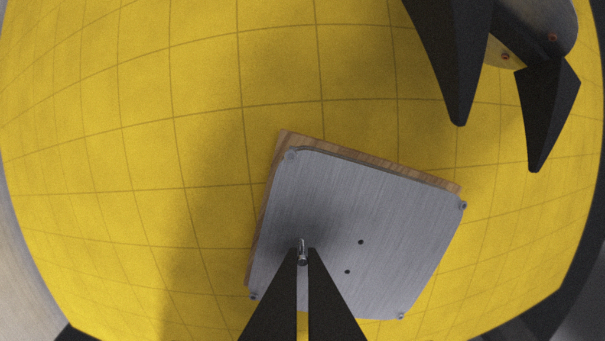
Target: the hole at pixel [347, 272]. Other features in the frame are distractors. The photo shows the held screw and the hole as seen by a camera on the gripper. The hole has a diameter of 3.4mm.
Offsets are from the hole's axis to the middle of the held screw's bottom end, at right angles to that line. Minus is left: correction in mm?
23.9 mm
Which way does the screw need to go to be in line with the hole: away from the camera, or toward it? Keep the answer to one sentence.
It needs to go away from the camera.
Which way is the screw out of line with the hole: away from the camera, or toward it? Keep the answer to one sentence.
It is out of line toward the camera.
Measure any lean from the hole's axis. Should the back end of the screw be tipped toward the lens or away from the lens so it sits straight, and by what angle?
Toward the lens, 8°
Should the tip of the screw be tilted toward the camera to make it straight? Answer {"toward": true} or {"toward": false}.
{"toward": false}
